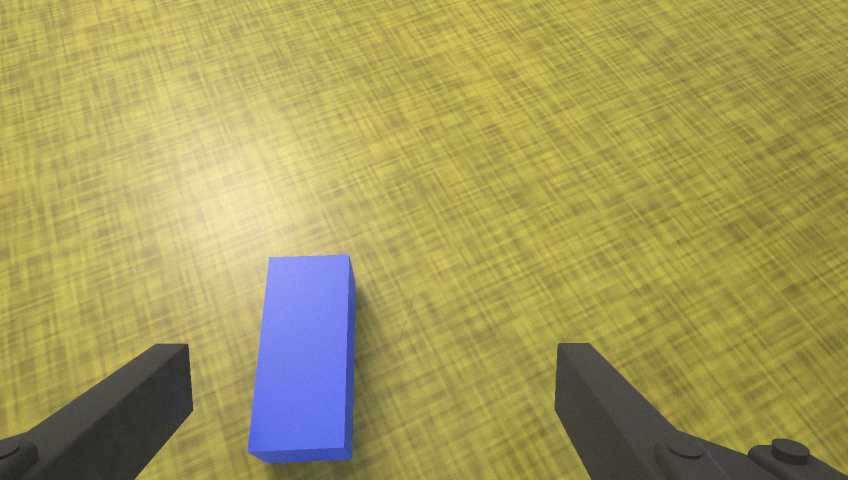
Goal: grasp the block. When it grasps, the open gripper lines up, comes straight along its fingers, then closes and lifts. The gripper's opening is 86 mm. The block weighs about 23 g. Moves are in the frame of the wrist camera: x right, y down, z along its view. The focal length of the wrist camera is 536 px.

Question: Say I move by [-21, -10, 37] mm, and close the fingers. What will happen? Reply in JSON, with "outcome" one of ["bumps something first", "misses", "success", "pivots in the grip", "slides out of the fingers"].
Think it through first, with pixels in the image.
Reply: Open fingertips: [175, 312] and [458, 312]
Their height above the table: 9 mm
Way in: clear.
The fingers overlap it by 21 mm from their tips.
Width at the pads: 23 mm
Once gripped, the pads press on it head-on.
Weight: about 23 g
Center of mass: [309, 355]
The pads can hold that.
Answer: {"outcome": "success"}

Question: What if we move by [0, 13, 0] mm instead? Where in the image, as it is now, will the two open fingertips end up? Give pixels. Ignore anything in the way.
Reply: [190, 433] and [555, 432]

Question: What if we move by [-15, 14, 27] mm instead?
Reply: [178, 402] and [479, 401]

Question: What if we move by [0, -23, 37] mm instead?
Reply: [244, 271] and [525, 271]

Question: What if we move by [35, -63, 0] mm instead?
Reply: [340, 108] and [704, 109]

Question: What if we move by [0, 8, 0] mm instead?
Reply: [190, 411] and [555, 410]

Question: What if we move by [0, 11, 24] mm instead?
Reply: [227, 394] and [535, 393]
